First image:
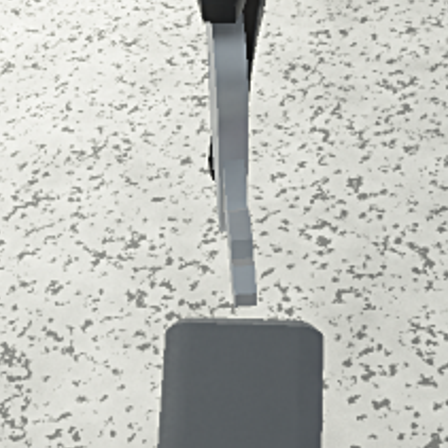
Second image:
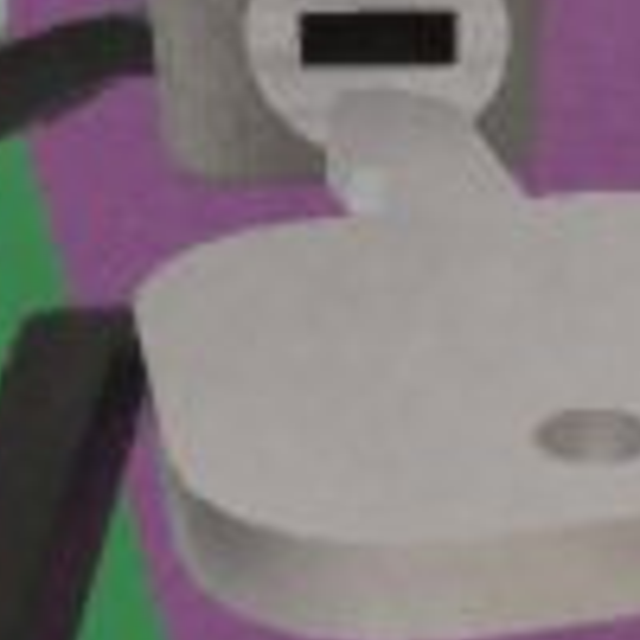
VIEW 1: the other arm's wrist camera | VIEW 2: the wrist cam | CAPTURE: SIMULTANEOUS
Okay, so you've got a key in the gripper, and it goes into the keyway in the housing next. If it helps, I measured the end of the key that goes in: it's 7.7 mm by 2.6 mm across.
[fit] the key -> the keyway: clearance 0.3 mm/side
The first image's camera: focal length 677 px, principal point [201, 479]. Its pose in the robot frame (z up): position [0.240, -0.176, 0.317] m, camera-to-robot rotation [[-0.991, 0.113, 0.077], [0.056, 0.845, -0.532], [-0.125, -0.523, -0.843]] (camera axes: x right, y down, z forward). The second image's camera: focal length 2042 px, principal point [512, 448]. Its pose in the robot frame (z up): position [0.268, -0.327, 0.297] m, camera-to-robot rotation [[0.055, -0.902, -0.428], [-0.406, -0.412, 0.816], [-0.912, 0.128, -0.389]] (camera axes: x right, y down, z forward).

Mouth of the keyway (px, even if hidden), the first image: [233, 359]
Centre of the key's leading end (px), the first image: [245, 300]
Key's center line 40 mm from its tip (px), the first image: [221, 61]
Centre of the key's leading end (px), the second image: [364, 113]
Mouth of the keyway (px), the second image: [378, 38]
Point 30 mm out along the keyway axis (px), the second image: [383, 333]
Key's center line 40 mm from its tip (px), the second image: [593, 482]
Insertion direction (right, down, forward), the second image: [-0.06, -0.56, 0.83]
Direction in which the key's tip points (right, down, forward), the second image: [-0.25, -0.44, 0.86]
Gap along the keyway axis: 7 mm
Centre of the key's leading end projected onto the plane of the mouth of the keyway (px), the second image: [364, 58]
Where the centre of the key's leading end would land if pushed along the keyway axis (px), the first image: [243, 357]

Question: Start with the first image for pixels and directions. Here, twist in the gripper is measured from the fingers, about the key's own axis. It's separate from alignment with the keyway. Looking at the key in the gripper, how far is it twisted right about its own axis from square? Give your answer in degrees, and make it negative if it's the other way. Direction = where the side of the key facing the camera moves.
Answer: 1

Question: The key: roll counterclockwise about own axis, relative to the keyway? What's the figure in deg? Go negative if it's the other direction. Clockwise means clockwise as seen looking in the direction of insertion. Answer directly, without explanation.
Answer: 0

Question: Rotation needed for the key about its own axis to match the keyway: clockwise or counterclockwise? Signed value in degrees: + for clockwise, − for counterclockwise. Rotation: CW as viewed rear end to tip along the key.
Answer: 0

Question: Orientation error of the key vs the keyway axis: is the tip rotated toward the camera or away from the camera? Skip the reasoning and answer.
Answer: Toward

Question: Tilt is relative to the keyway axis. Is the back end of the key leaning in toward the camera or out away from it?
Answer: away

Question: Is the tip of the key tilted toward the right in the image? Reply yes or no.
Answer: yes

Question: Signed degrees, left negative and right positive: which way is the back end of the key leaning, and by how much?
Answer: -7°
